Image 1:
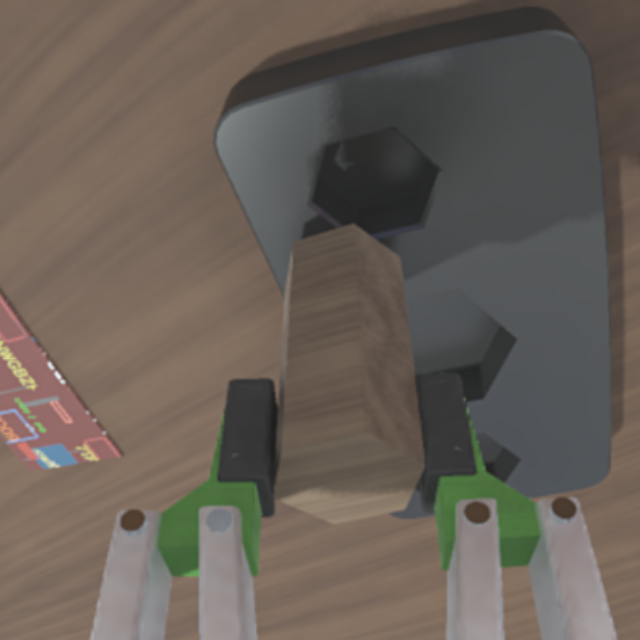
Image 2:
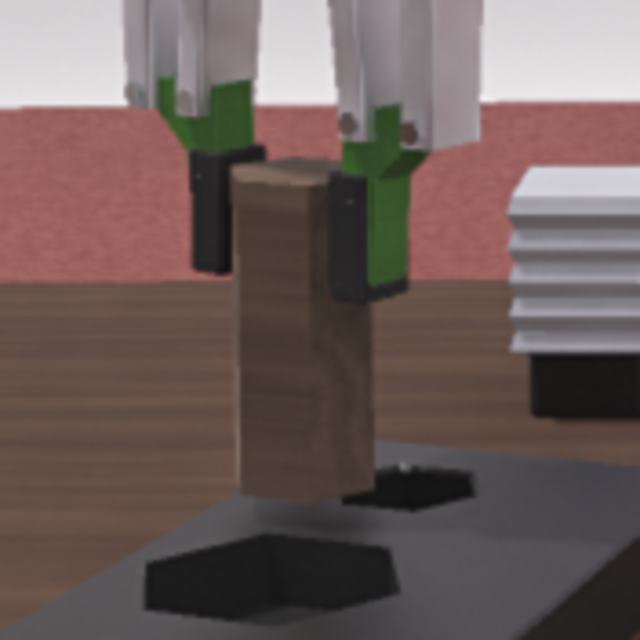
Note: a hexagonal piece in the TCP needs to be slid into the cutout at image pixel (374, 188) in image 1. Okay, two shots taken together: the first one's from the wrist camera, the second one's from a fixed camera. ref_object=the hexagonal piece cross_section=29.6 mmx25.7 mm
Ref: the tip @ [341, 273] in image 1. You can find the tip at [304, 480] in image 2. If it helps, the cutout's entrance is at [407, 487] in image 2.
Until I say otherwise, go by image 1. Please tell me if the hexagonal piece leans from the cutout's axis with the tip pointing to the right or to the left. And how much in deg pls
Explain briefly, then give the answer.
Tip at [341, 273]
50 mm back along its center line: [345, 433]
If it were straight, that would be at [339, 434]
The difference has a component of 6.2 px to the right
At about 5.19 px/mm, that's 6.2 / 5.19 = 1.2 mm
Its tail end leans asin(1.2 / 50) = 1° that way, so its tip points to the left
=> Left, 1°
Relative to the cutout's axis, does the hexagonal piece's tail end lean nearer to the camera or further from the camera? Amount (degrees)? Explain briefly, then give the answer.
Tip at [341, 273]
50 mm back along its center line: [345, 433]
If it were straight, that would be at [339, 434]
The difference has a component of 1.0 px nearer to the camera
At about 3.25 px/mm, that's 1.0 / 3.25 = 0.3 mm
Its tail end leans asin(0.3 / 50) = 0° that way
=> 0°
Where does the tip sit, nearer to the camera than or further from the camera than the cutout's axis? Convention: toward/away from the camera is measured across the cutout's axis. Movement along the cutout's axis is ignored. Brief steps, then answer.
Image 1: tip at [341, 273], cutout at [374, 188]
Image 2: tip at [304, 480], cutout at [407, 487]
Let g be the gap along the axis, d the offset away from image 1's camera, and s the offset to the right in image 1
s ≈ -8.1 mm
In image 1 it looks 20.4 mm out along the axis: 0.52 g + 0.86 d + 0.04 s = 20.4
In image 2 it looks 2.0 mm out along the axis: 0.96 g - 0.22 d - 0.19 s = 2.0
Solving: g = 5.3 mm, d = 20.9 mm
=> Further
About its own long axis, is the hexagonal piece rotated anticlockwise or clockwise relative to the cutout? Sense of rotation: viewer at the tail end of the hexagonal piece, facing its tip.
Anticlockwise
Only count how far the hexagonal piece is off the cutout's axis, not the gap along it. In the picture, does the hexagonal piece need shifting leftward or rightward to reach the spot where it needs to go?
It needs shifting rightward.
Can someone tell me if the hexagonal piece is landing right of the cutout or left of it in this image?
It's landing left of it.
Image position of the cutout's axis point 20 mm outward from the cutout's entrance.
[377, 237]
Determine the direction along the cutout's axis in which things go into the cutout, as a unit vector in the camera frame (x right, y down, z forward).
[-0.01, -0.76, 0.65]
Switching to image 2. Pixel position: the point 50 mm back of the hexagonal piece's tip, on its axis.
[301, 228]
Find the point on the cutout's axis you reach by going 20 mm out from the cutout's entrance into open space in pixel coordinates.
[404, 389]
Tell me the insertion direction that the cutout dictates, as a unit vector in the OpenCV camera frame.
[0.03, 0.99, 0.11]
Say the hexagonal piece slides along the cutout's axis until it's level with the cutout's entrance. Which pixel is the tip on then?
[305, 507]
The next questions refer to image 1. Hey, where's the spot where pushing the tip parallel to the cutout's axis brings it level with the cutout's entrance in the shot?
[341, 260]
